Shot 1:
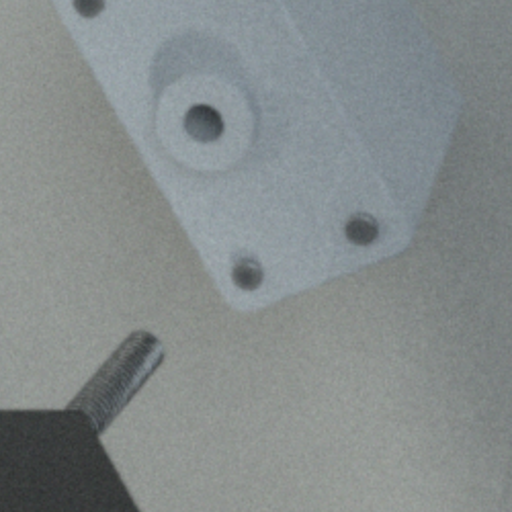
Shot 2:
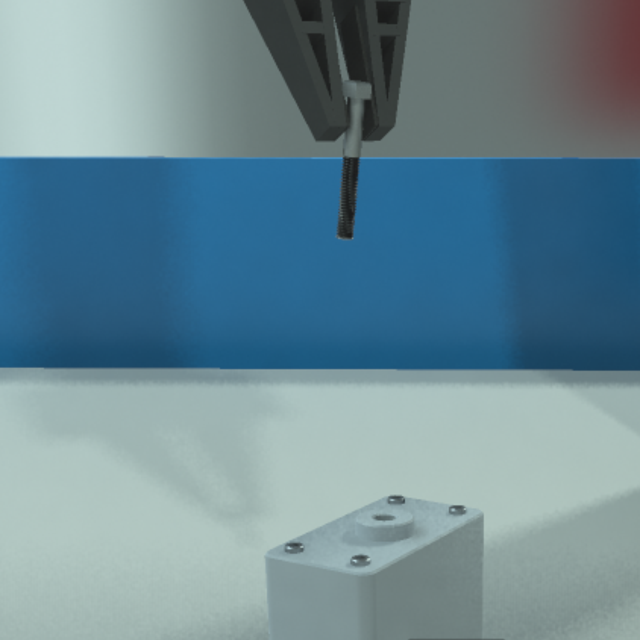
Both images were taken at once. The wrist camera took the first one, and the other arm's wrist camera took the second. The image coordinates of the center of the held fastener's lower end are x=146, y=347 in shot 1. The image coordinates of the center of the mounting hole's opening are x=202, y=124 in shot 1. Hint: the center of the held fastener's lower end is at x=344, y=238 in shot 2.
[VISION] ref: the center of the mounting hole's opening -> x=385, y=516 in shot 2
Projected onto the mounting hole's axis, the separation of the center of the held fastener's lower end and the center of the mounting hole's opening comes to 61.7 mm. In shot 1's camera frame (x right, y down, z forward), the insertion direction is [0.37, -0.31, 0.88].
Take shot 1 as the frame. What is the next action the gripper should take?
Tilt the held fastener's back end 7.4° right and 3.7° up in the image, pivoting on its leading end. Shift the held fastener 12.1 mm left and 3.0 mm down in the image. Then slide it straight in.
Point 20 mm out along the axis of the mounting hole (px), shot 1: x=155, y=183
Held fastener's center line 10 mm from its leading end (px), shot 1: x=97, y=404
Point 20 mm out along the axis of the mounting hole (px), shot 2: x=383, y=432
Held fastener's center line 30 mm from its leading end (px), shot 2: x=356, y=96
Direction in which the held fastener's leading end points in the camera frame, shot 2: [-0.12, 0.91, 0.40]
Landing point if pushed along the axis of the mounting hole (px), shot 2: x=351, y=505
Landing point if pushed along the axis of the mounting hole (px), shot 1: x=295, y=116
